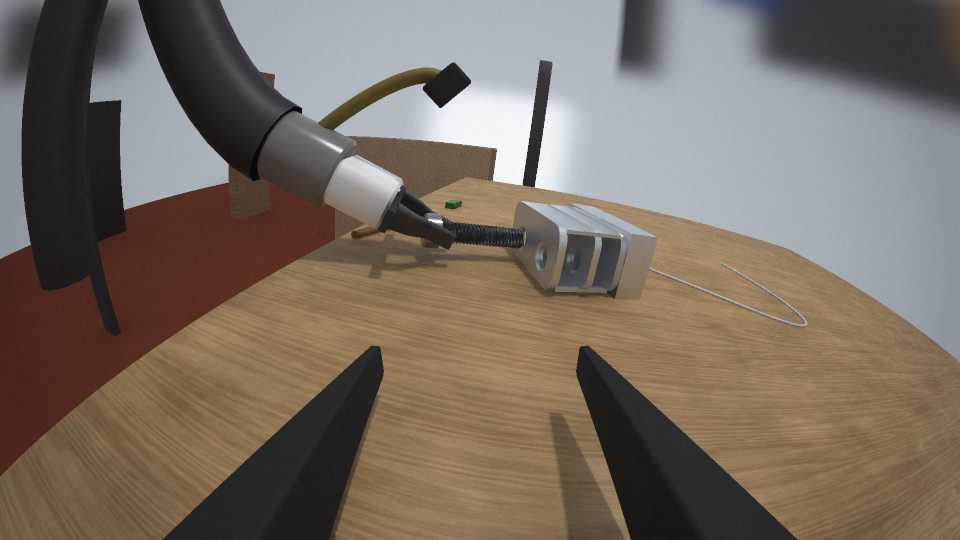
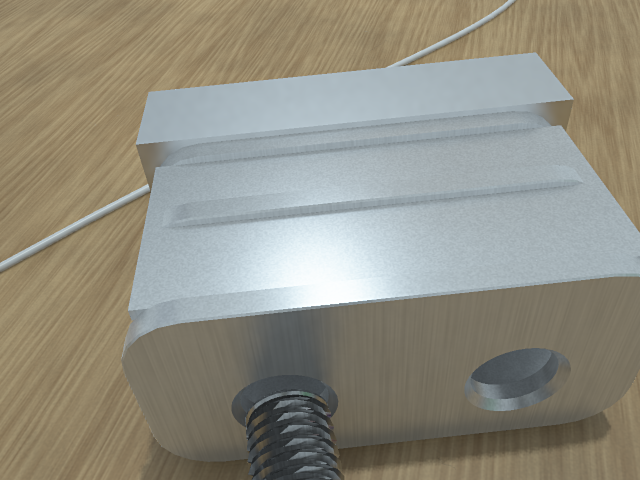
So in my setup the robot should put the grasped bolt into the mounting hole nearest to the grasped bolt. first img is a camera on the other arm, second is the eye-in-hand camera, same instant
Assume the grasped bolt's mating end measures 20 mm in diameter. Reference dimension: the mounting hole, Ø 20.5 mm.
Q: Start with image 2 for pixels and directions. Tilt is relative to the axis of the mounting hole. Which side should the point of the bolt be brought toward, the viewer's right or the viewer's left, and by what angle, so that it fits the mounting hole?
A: The viewer's right, 4°
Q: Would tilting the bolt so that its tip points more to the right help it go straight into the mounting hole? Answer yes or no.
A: yes
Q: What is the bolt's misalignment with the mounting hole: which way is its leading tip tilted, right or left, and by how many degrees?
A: Left, 4 degrees
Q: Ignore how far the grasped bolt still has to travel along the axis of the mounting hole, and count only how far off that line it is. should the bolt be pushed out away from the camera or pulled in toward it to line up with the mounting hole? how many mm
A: pulled in toward the camera, 1.4 mm
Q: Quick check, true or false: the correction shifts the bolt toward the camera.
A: True
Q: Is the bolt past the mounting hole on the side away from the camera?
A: Yes
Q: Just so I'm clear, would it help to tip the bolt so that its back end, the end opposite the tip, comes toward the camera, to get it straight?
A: No
